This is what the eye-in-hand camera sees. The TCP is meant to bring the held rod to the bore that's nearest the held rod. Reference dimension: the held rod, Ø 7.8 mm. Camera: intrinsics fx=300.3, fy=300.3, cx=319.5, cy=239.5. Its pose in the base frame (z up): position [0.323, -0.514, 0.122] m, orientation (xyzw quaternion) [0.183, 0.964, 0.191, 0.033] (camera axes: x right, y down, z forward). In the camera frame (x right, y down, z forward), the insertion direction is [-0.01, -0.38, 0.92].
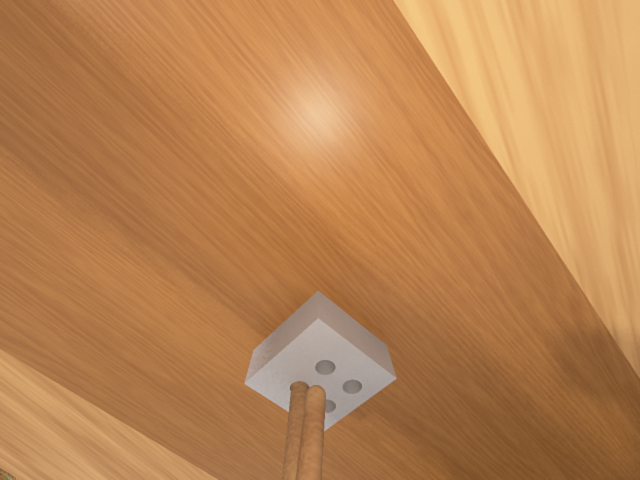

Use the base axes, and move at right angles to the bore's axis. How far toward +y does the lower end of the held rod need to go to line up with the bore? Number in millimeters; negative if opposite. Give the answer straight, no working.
2

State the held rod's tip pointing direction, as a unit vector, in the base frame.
[-0.08, 0.00, -1.00]

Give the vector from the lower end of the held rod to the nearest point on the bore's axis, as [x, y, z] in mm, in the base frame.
[-3.1, 2.2, 0.0]

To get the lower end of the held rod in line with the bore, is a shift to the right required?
yes

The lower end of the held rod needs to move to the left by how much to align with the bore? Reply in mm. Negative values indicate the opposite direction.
-4

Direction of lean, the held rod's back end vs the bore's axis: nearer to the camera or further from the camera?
further

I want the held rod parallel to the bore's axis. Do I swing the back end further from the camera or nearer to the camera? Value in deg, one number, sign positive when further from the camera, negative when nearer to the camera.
-2
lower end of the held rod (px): [316, 387]
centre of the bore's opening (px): [325, 367]
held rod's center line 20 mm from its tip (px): [312, 437]
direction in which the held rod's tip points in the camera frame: [0.07, -0.41, 0.91]
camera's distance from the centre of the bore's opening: 14.3 cm
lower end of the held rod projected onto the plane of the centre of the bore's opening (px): [316, 366]
